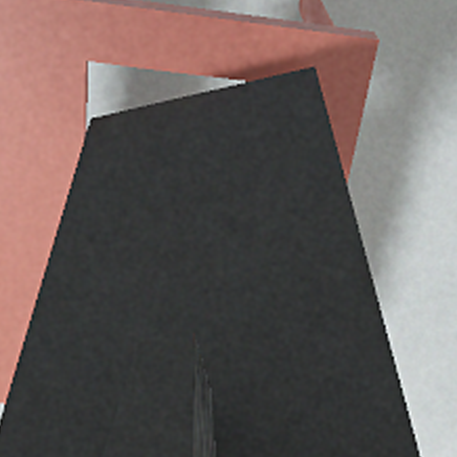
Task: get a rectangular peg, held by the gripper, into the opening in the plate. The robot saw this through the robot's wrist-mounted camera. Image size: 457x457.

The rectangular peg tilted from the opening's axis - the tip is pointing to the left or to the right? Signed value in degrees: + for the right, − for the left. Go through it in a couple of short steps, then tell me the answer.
Tip at (215, 155)
50 mm back along its center line: (214, 313)
If it were straight, that would be at (224, 303)
The difference has a component of 9.7 px to the left
At about 7.99 px/mm, that's 9.7 / 7.99 = 1.2 mm
Its back end leans asin(1.2 / 50) = 1° that way, so its tip points to the right
Answer: 1
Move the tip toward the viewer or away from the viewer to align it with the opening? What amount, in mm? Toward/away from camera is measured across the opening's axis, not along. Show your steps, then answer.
Tip at (215, 155), opening at (195, 143)
Gap along the axis ≈ 9.1 mm
Pushed straight in, it lands at (214, 137)
Its miss has a component of 6.2 px toward the viewer
Scale that way ≈ 5.74 px/mm
Offset = 6.2 / 5.74 = 1.1 mm
Answer: 1.1 mm away
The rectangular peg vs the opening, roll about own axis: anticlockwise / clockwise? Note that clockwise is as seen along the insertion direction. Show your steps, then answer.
Across its tip, its midline runs from (110, 179) to (324, 131)
Matched to the opening, that would run from (104, 142) to (322, 169)
So it's rolled about 20° anticlockwise
Answer: anticlockwise
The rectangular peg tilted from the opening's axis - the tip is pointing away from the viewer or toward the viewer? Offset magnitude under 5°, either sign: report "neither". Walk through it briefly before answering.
Tip at (215, 155)
50 mm back along its center line: (214, 313)
If it were straight, that would be at (224, 303)
The difference has a component of 9.7 px away from the viewer
At about 7.1 px/mm, that's 9.7 / 7.1 = 1.4 mm
Its back end leans asin(1.4 / 50) = 2° that way, so its tip points toward the viewer
Answer: neither
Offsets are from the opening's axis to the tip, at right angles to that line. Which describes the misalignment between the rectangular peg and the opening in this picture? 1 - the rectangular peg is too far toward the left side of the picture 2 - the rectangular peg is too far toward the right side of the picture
2
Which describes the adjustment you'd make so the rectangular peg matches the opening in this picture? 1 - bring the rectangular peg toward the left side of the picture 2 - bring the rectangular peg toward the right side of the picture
1
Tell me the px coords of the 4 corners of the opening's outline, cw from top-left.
(85, 61), (315, 90), (291, 216), (83, 194)
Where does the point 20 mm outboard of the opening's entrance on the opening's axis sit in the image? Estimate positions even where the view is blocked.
(195, 188)
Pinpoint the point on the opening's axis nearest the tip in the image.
(195, 162)
